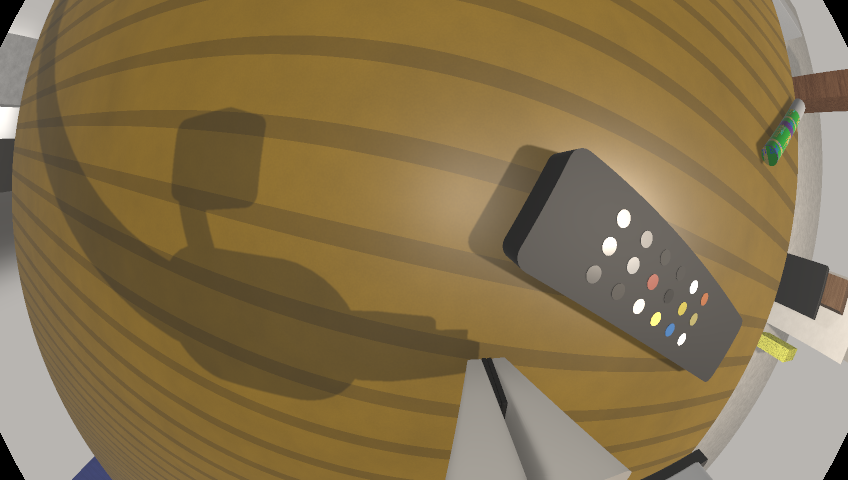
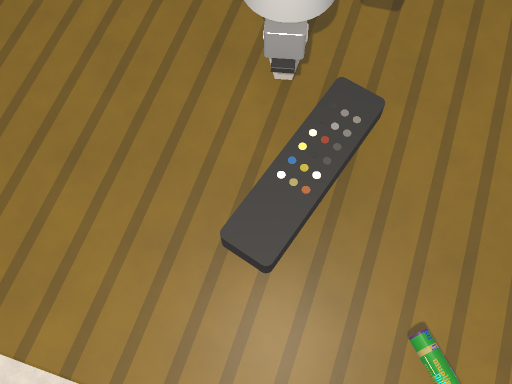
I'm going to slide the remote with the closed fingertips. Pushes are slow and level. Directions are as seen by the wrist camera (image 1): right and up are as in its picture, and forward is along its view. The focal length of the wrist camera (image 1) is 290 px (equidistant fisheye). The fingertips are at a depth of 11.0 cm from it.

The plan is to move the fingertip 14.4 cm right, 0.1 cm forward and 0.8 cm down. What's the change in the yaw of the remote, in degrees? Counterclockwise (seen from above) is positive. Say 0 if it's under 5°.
14

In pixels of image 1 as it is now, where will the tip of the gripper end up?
[700, 343]

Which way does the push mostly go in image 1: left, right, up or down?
right

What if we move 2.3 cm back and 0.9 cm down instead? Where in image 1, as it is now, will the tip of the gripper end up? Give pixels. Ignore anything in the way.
[495, 421]

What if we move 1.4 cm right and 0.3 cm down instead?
[514, 376]

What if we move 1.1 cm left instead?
[459, 374]

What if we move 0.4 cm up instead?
[485, 364]

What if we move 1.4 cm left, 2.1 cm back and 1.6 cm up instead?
[457, 359]
